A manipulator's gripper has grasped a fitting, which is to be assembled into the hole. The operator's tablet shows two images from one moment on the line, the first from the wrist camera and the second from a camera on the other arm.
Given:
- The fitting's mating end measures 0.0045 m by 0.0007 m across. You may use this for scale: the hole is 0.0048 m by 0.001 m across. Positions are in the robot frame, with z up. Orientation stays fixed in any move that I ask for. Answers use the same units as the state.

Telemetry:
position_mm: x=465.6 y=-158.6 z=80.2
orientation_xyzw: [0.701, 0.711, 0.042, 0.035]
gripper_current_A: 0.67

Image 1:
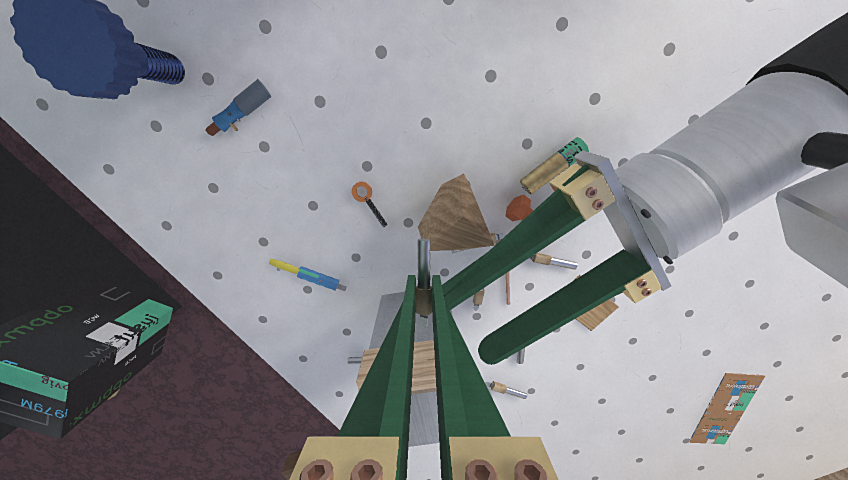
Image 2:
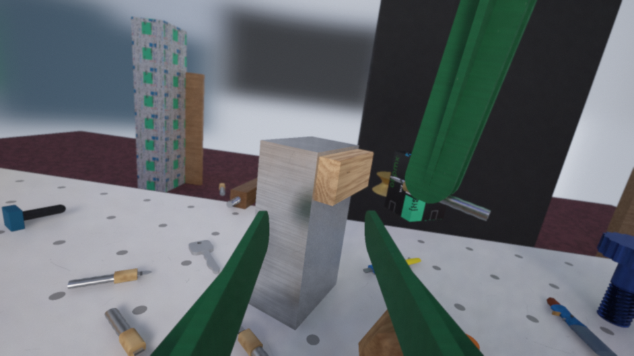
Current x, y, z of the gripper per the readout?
x=465.6 y=-158.6 z=80.2
